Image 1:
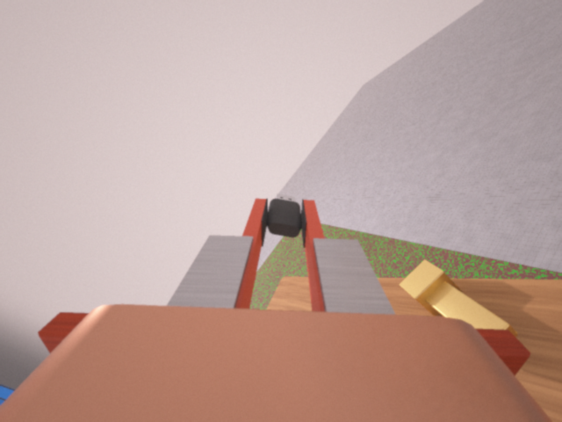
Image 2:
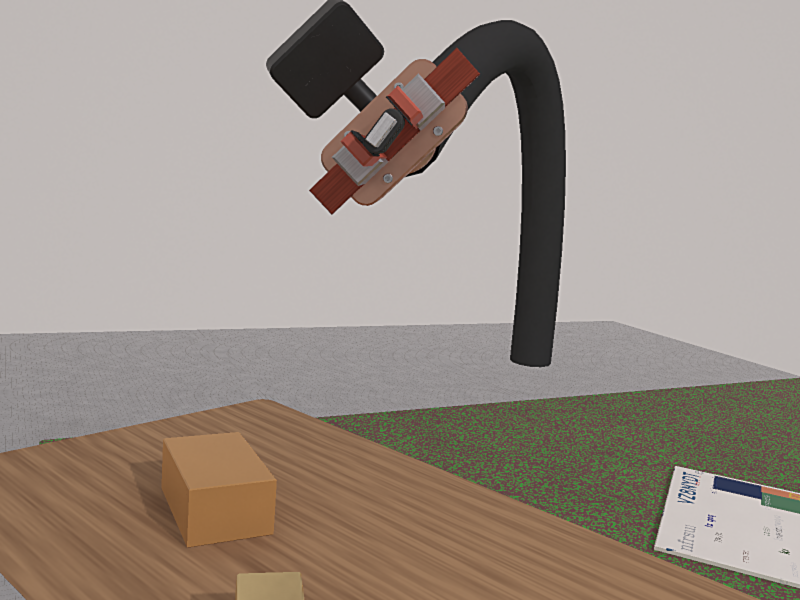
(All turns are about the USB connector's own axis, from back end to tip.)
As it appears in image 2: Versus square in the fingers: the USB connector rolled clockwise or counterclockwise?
counterclockwise
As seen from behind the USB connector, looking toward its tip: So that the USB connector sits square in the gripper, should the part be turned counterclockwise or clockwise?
counterclockwise
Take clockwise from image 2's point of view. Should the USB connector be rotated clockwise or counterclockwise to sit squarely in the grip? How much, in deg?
clockwise, 10 deg
